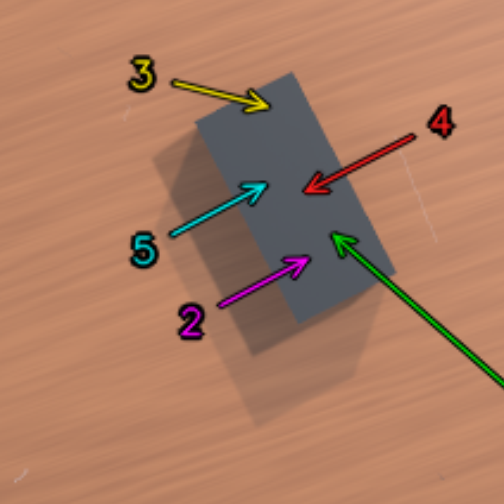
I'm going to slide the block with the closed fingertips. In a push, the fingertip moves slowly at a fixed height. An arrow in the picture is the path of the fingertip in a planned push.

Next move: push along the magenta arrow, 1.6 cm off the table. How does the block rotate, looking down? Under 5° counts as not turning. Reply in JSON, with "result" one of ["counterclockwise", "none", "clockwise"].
{"result": "counterclockwise"}

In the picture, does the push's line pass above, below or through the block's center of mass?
Below it

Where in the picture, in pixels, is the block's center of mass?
[295, 197]
